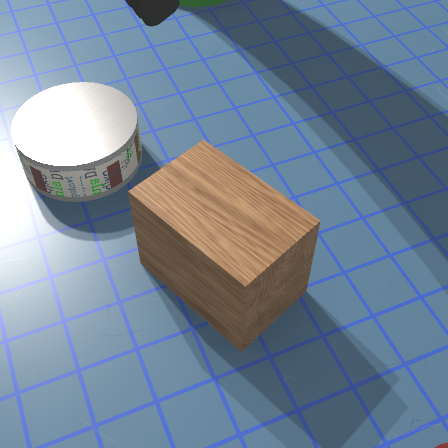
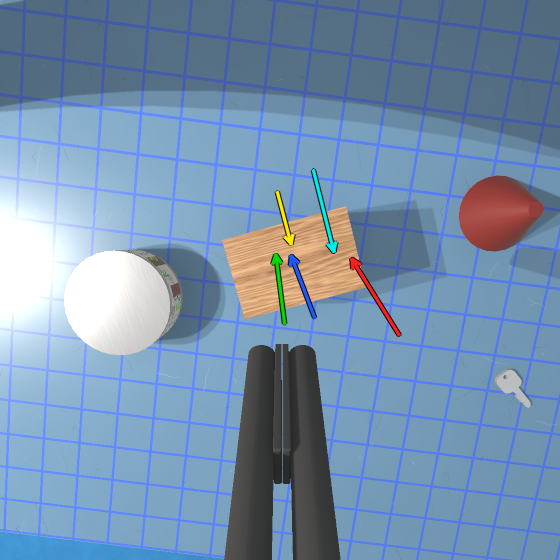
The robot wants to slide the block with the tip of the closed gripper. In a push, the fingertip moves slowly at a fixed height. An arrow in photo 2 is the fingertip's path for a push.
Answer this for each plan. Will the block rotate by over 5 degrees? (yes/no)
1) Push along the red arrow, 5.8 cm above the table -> yes
